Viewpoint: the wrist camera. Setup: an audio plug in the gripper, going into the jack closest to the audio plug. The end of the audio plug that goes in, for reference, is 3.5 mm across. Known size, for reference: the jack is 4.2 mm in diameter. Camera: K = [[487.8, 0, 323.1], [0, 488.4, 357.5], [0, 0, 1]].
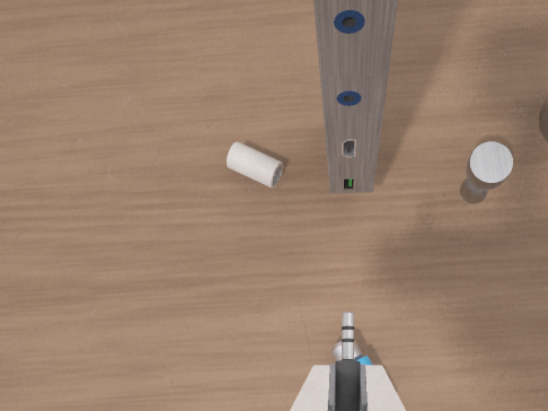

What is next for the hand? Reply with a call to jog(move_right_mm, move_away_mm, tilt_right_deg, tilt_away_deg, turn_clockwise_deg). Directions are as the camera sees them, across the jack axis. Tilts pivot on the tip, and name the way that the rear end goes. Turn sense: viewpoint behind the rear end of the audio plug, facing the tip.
jog(0.4, 0.2, 0, 3, 0)
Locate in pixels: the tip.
(348, 312)
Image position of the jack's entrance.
(349, 22)
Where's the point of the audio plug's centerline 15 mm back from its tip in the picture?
(347, 365)
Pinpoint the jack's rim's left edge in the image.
(342, 22)
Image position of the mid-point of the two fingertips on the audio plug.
(347, 373)
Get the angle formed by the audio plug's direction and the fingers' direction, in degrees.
48.8
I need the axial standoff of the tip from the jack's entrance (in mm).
86.4
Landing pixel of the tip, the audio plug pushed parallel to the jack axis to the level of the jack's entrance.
(348, 21)
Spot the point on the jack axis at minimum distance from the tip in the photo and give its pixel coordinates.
(349, 312)
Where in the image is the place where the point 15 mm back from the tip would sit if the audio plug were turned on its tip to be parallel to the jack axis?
(348, 365)
